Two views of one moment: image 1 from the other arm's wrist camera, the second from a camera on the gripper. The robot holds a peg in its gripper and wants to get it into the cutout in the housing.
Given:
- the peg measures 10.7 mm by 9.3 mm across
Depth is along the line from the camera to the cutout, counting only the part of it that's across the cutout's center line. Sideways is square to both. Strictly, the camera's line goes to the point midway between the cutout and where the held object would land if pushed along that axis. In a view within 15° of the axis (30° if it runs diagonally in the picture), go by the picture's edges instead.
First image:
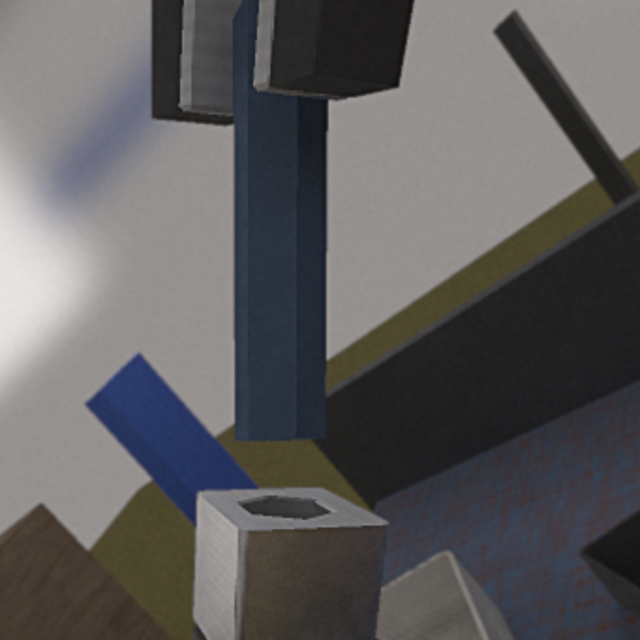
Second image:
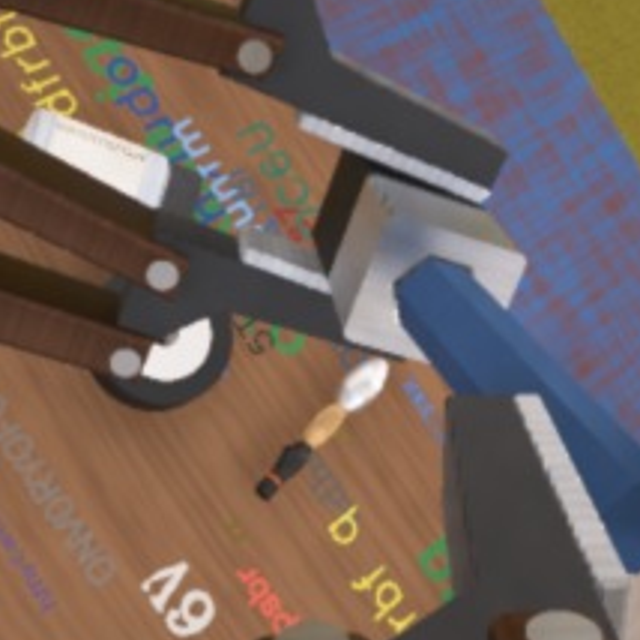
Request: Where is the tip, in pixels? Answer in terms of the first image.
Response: (278, 439)
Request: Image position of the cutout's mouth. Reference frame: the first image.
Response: (285, 506)
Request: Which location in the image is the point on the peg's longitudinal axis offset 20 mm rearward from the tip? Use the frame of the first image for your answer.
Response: (279, 267)
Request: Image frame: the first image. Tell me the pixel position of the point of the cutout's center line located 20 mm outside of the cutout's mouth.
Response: (297, 345)
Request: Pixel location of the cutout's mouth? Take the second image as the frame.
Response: (435, 297)
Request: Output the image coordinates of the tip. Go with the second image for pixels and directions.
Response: (432, 296)
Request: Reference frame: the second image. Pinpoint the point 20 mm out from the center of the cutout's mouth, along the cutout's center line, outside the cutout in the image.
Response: (470, 361)
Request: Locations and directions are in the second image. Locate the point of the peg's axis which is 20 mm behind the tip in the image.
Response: (501, 374)
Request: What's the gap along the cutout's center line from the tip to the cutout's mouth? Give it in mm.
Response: 9.3 mm
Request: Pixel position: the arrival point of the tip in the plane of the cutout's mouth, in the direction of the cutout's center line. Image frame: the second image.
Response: (418, 270)
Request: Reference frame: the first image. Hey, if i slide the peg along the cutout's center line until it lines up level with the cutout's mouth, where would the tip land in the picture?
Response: (273, 514)
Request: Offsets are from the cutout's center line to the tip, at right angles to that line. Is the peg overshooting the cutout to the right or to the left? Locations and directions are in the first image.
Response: left
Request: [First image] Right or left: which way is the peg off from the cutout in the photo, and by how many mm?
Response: Left, 1.4 mm
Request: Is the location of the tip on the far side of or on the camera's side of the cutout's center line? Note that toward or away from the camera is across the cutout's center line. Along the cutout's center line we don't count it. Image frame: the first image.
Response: camera's side
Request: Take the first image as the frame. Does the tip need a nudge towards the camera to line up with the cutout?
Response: no
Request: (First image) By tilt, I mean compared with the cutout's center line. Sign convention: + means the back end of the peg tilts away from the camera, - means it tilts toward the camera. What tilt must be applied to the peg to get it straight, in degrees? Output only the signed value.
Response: -11
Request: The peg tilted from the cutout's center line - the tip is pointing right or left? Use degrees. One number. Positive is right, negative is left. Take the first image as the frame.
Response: 4
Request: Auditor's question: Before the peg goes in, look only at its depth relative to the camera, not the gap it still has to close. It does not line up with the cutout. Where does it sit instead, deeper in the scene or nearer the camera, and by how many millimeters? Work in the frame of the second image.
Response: Nearer the camera, 4.7 mm
